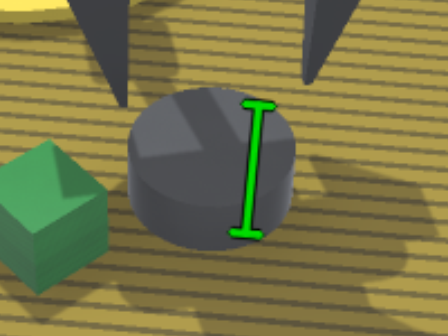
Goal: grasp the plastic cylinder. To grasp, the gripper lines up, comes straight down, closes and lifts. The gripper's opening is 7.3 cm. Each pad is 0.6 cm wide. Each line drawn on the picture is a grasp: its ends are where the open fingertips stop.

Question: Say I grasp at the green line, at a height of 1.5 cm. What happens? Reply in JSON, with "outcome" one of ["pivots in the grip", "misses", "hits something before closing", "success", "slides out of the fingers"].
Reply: {"outcome": "success"}
